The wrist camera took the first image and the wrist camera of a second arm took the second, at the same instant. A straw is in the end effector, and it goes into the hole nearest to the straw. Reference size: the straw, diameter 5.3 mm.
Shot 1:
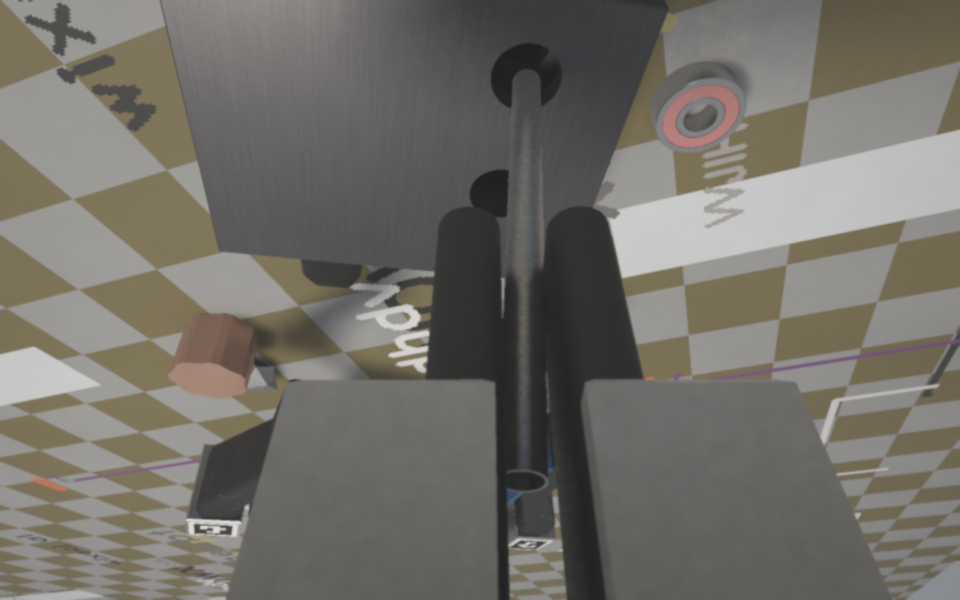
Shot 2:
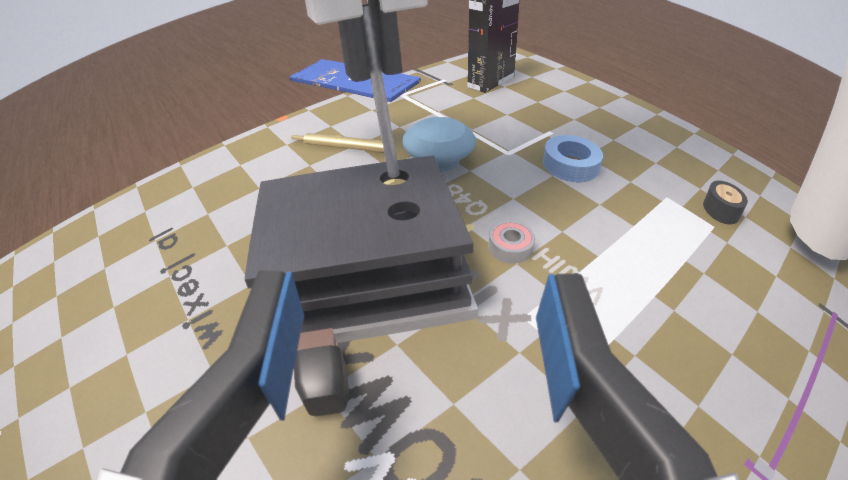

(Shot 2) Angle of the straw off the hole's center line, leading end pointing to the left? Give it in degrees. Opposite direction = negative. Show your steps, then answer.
Leading end at [394, 174]
50 mm back along its center line: [376, 74]
If it were straight, that would be at [385, 72]
The difference has a component of 9.4 px to the left
At about 2.43 px/mm, that's 9.4 / 2.43 = 3.9 mm
Its rear end leans asin(3.9 / 50) = 4° that way, so its leading end points to the right
Answer: -4

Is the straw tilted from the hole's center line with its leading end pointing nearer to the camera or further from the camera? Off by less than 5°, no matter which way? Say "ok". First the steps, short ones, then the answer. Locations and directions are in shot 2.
If it were straight, the straw would be seen about 59° from end-on
It's seen about 58° from end-on
Its rear end leans 59 - 58 = 1° nearer to the camera, so its leading end points further from the camera
Answer: ok
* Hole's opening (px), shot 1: [526, 78]
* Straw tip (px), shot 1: [526, 82]
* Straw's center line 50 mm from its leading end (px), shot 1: [524, 270]
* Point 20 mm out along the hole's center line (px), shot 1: [535, 137]
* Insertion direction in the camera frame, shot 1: [-0.02, -0.75, 0.66]
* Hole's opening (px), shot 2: [394, 177]
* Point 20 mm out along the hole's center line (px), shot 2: [390, 138]
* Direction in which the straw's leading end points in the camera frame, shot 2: [0.11, 0.75, 0.65]
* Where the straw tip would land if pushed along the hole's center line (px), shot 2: [394, 177]
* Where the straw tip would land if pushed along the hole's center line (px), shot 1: [525, 78]
